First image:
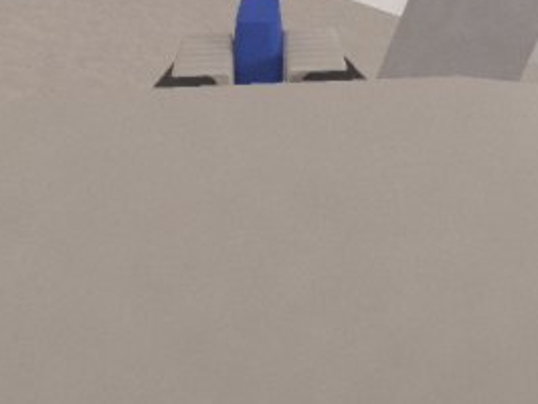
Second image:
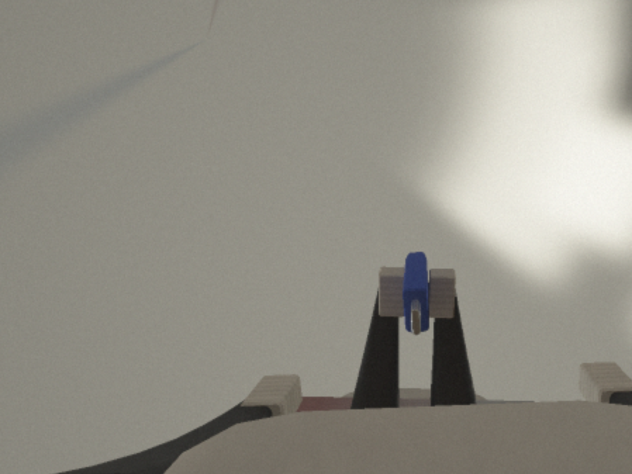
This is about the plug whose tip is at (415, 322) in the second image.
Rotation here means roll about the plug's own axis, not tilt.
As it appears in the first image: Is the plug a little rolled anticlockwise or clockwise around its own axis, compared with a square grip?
Clockwise
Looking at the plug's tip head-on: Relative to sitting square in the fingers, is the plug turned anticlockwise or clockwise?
Anticlockwise
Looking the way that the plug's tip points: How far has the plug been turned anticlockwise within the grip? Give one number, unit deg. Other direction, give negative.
-5
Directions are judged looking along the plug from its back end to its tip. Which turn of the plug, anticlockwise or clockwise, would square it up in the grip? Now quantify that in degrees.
Anticlockwise, 5 degrees
